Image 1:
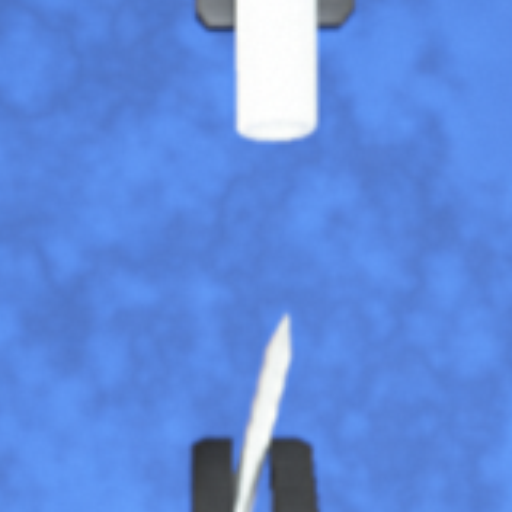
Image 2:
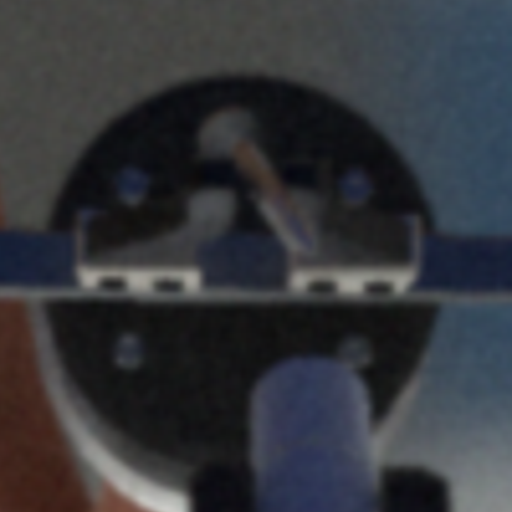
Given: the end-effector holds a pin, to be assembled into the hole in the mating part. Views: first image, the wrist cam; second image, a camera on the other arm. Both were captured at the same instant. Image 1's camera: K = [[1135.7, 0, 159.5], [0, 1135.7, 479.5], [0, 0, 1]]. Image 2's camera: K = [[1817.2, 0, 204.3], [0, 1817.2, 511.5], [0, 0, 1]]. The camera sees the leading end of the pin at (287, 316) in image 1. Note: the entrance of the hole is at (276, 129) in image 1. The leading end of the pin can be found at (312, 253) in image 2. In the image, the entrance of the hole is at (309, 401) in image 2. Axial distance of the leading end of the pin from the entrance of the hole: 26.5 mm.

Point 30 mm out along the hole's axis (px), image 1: (278, 340)
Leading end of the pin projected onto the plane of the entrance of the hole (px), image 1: (285, 129)
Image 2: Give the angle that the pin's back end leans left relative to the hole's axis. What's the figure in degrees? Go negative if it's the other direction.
+15
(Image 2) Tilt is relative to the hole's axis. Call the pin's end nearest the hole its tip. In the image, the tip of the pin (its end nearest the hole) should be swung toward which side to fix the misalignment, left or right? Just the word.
left
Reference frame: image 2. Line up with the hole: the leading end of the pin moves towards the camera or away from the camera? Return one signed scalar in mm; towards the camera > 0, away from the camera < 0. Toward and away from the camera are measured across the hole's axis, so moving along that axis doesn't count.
+0.3
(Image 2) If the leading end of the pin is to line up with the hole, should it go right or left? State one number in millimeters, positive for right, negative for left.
-1.2
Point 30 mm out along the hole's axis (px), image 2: (300, 234)
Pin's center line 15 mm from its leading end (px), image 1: (262, 416)
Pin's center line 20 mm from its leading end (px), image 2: (263, 184)
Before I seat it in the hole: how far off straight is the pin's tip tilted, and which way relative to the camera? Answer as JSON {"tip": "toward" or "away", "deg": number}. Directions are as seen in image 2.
{"tip": "toward", "deg": 7}
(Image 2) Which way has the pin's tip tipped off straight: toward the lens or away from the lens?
Toward the lens, by 7°.
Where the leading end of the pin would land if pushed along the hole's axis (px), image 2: (321, 403)
